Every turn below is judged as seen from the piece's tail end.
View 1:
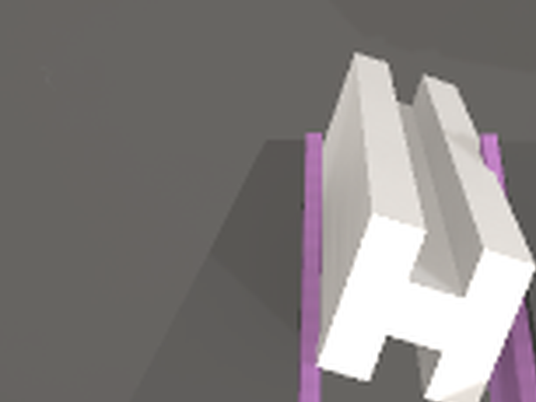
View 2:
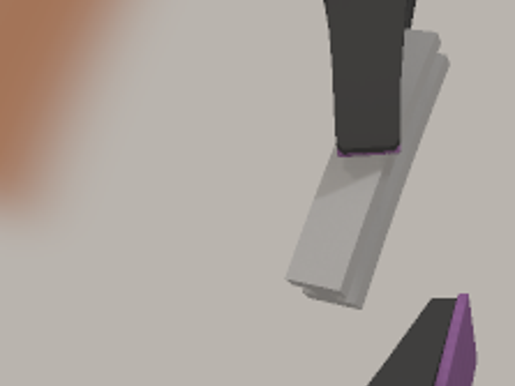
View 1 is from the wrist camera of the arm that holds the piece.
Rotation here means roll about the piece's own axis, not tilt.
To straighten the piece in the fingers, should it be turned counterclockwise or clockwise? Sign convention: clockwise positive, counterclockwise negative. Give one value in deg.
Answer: -18
